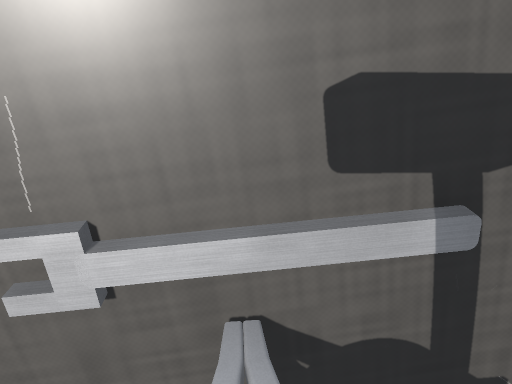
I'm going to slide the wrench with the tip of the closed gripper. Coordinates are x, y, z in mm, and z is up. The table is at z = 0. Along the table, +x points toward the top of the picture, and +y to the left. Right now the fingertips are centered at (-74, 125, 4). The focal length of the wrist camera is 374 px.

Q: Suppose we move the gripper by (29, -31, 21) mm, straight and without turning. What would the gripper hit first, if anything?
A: Nothing
